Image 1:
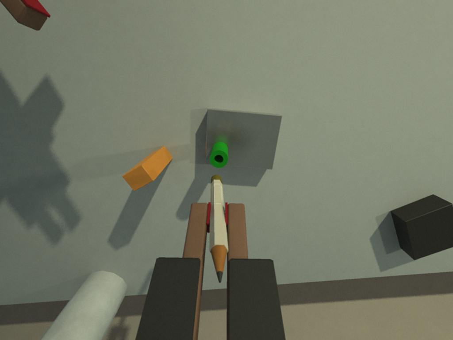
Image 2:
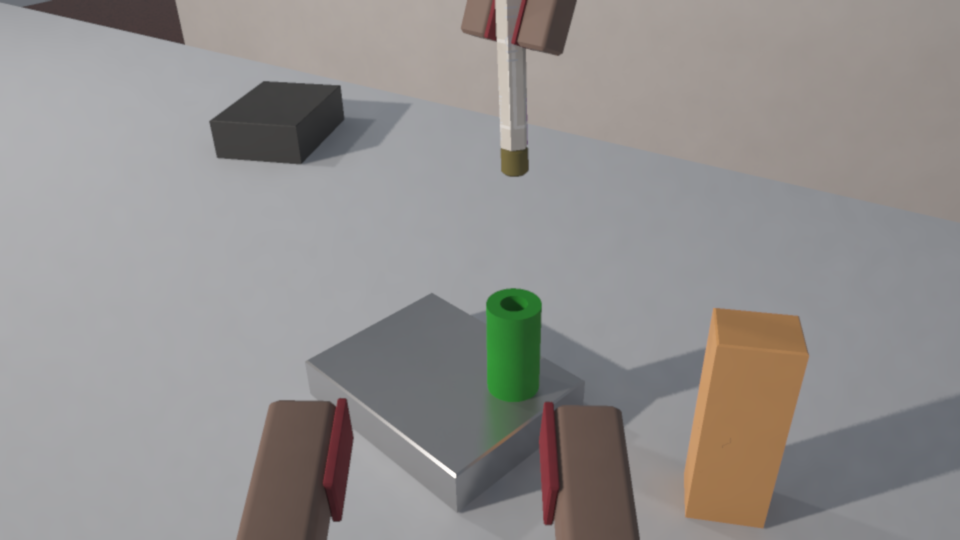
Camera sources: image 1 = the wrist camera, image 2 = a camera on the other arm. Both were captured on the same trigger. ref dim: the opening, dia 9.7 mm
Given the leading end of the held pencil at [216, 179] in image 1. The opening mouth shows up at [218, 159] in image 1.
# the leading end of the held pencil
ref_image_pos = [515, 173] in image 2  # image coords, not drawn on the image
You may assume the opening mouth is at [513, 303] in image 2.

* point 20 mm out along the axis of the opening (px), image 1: [217, 165]
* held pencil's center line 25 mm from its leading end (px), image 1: [216, 195]
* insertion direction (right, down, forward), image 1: [0.00, -0.37, 0.93]
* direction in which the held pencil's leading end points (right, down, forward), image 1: [-0.06, -0.40, 0.92]
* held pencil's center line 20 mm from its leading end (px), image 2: [513, 111]
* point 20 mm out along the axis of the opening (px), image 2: [514, 254]
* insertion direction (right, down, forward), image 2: [0.02, 0.85, 0.53]
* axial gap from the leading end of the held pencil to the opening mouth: 49.8 mm
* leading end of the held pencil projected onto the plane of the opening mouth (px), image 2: [513, 303]
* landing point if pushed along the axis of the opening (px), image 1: [218, 159]

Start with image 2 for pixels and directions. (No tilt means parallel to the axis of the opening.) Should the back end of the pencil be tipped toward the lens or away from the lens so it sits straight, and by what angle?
Toward the lens, 4°

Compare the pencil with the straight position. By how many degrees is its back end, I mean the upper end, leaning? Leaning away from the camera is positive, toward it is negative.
+4°

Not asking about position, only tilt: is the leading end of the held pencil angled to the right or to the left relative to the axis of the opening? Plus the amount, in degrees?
right, 2°

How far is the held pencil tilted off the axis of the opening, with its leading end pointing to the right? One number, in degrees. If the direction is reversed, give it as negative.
+2
